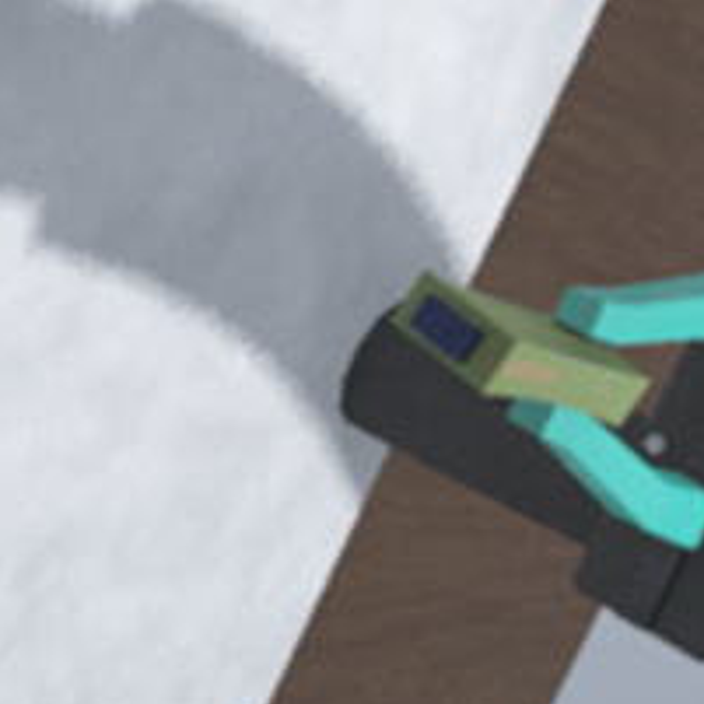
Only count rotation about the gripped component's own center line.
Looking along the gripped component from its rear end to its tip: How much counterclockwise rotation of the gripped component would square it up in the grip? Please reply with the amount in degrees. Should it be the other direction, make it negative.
-9
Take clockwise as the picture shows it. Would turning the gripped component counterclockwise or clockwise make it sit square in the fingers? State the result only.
Counterclockwise
